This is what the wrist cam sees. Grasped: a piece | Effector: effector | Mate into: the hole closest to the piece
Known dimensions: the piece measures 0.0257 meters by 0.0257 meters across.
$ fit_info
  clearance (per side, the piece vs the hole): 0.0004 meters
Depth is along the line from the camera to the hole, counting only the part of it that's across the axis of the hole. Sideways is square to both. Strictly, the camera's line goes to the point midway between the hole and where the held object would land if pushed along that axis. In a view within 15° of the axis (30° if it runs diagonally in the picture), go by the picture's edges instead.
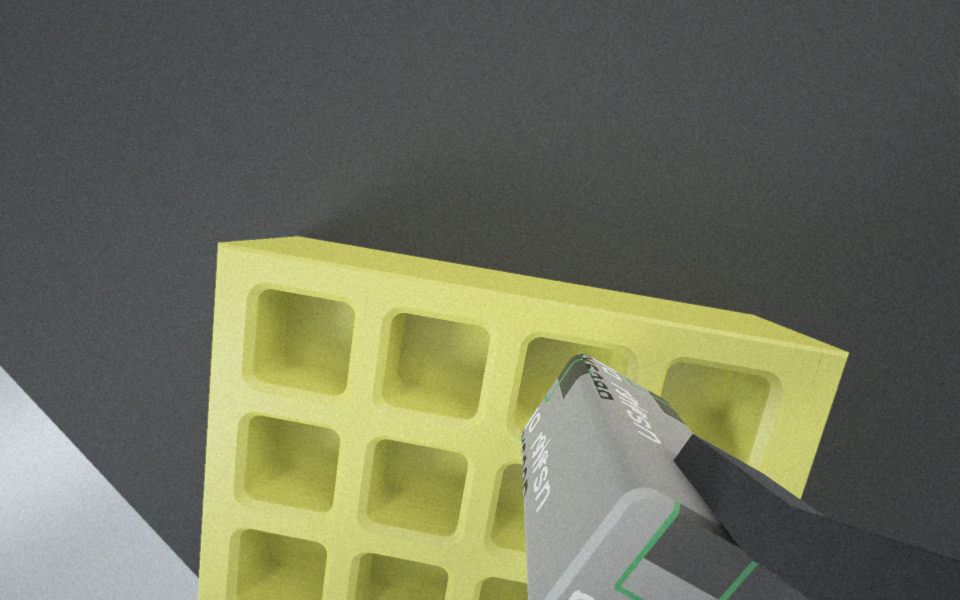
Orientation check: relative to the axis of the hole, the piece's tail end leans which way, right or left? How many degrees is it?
1 deg left
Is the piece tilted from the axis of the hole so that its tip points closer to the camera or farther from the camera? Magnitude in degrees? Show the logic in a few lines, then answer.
Tip at [594, 422]
30 mm back along its center line: [627, 510]
If it were straight, that would be at [627, 504]
The difference has a component of 5.3 px farther from the camera
At about 5.69 px/mm, that's 5.3 / 5.69 = 0.9 mm
Its tail end leans asin(0.9 / 30) = 2° that way, so its tip points closer to the camera
Answer: 2 deg closer
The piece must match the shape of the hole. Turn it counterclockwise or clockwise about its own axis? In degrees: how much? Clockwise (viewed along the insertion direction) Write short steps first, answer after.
Across its tip, its midline runs from [565, 462] to [624, 379]
Matched to the hole, that would run from [582, 469] to [605, 372]
So it's rolled about 21° clockwise
Answer: 21 deg counterclockwise
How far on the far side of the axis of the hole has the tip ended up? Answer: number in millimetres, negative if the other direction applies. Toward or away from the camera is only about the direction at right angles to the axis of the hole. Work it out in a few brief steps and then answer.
Tip at [594, 422], hole at [571, 394]
Gap along the axis ≈ 15.2 mm
Pushed straight in, it lands at [583, 396]
Its miss has a component of 5.7 px farther from the camera
Scale that way ≈ 3.68 px/mm
Offset = 5.7 / 3.68 = 1.5 mm
Answer: 1.5
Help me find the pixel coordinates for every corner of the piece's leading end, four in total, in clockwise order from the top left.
[577, 352], [670, 406], [609, 487], [520, 437]
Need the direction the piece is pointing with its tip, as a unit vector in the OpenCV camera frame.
[0.07, -0.21, 0.98]
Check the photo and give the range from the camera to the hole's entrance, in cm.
12.2 cm
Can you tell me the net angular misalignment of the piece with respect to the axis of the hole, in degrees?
2
